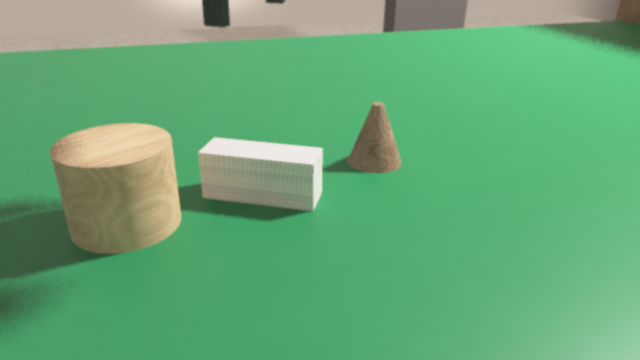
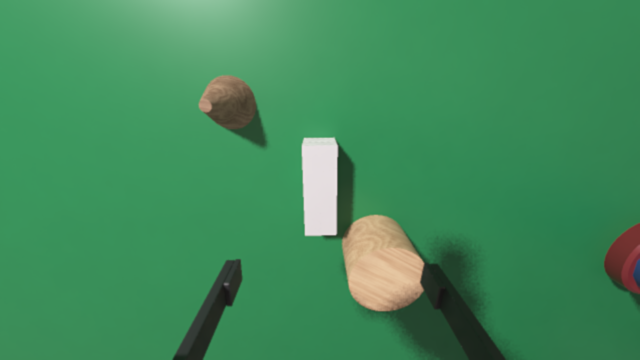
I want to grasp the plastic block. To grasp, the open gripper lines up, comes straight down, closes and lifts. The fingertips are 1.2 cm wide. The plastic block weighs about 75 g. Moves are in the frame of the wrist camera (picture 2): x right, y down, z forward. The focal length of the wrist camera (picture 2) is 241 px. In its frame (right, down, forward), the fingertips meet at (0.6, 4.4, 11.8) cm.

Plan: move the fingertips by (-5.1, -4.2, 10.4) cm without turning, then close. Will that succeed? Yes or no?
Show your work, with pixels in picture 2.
Open fingertips: (223, 181) and (319, 183)
Their height above the table: 1.7 cm
Way in: a finger hits the plastic block at (321, 185).
Answer: No

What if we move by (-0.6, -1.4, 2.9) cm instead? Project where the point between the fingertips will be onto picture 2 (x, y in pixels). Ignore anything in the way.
(320, 229)

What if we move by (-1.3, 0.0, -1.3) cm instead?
(305, 281)

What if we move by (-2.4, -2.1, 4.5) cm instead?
(293, 214)

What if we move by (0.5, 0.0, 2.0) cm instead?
(339, 256)
